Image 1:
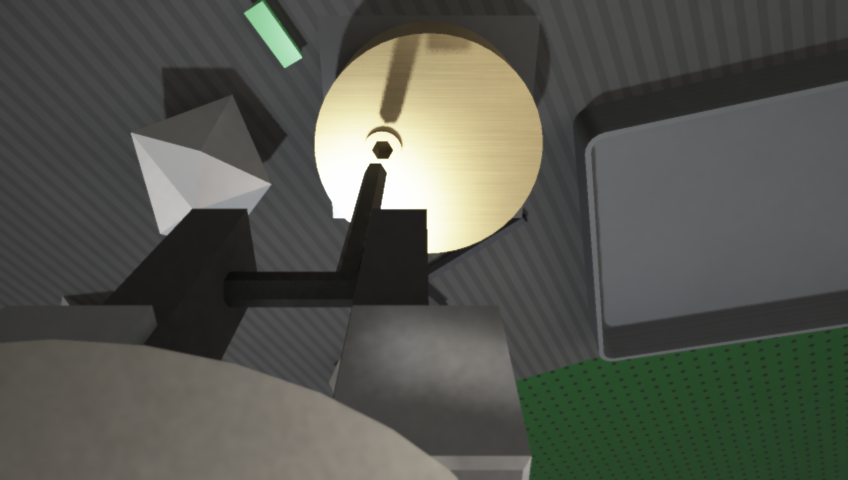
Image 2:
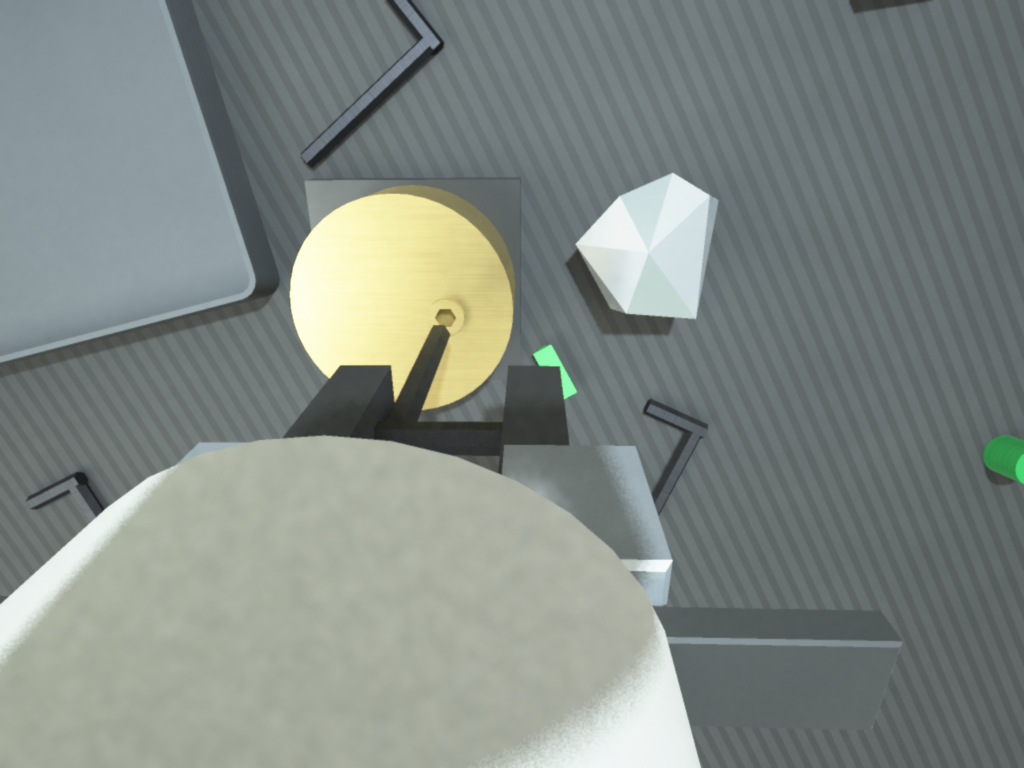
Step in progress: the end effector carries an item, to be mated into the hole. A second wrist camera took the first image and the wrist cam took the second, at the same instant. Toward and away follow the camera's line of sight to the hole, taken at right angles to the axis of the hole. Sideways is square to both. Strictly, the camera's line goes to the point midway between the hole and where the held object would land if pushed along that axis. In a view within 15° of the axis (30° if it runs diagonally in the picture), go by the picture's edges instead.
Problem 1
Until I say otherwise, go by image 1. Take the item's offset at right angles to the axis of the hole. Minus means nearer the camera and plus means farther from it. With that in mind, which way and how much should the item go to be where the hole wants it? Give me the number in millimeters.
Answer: -0.8 mm
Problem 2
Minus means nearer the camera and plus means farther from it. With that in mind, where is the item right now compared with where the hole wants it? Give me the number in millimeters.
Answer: +0.8 mm
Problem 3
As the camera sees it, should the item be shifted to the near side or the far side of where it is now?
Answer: the near side
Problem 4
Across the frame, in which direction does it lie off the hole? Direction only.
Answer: left
